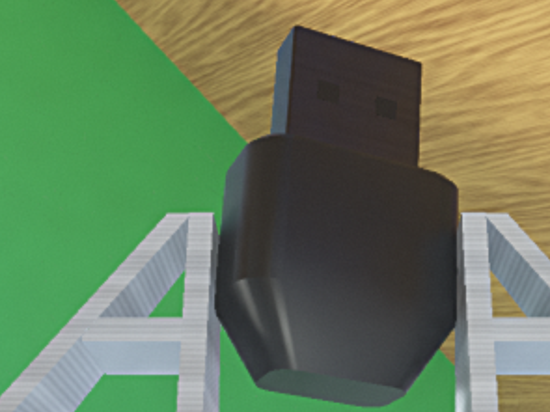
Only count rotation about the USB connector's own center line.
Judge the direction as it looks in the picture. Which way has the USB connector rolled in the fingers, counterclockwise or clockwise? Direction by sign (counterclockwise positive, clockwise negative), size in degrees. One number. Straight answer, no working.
-23
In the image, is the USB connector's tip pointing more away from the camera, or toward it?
away
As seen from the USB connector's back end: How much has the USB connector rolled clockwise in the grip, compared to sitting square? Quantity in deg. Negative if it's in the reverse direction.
23
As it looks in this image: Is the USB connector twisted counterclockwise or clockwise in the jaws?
clockwise
